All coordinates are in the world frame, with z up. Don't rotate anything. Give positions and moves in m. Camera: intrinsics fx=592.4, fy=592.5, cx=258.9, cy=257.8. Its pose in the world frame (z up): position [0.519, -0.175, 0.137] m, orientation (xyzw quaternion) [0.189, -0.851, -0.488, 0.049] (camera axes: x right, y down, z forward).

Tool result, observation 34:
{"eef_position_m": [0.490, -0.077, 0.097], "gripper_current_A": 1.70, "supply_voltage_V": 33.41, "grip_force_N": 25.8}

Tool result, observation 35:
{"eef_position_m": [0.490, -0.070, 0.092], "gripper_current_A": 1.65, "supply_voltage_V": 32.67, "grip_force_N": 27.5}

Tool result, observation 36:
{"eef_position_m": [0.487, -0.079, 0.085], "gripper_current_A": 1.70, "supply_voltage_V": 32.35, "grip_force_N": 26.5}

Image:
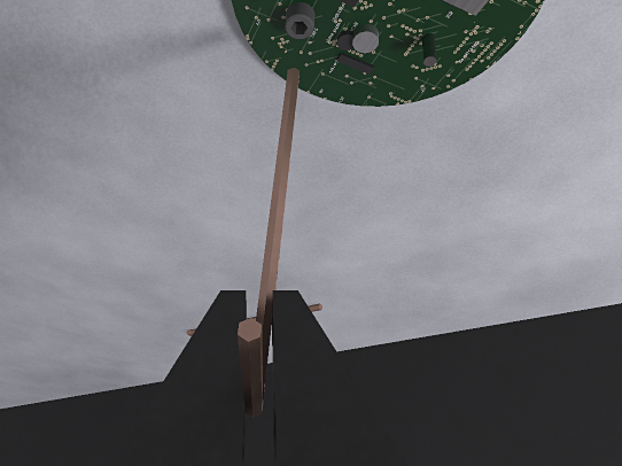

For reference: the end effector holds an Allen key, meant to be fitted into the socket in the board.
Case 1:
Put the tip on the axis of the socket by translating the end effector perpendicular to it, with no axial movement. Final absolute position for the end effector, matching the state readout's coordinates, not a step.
[0.488, -0.083, 0.085]

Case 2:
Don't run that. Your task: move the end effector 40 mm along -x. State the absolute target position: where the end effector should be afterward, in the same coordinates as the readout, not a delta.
[0.447, -0.079, 0.085]

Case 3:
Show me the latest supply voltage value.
32.35 V

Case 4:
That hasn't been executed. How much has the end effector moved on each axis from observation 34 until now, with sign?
[-0.003, -0.002, -0.012]
